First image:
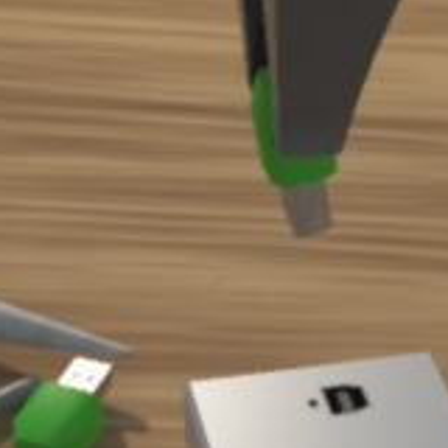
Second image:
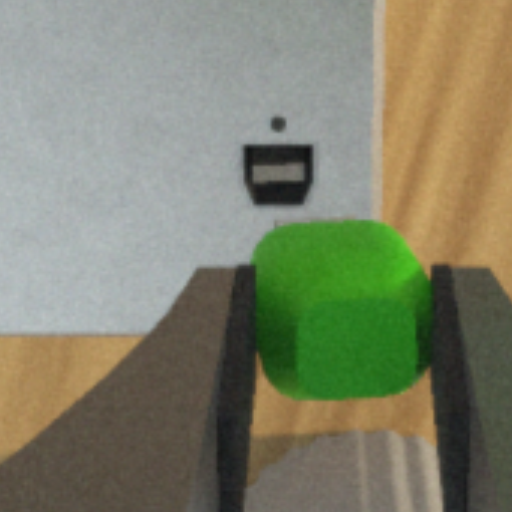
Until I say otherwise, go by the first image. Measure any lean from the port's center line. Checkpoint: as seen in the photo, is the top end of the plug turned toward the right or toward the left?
left
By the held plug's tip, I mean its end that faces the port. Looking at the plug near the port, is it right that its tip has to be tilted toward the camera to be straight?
No
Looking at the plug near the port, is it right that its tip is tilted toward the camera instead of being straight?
Yes
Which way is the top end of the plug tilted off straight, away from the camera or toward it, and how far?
Away from the camera, 3.0 degrees
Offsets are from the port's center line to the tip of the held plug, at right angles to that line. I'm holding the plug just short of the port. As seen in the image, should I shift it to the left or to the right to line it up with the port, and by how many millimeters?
To the right, 7.9 mm
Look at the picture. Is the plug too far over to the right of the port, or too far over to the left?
left
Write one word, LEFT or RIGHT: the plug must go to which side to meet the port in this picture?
RIGHT
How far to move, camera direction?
1.9 mm toward the camera.
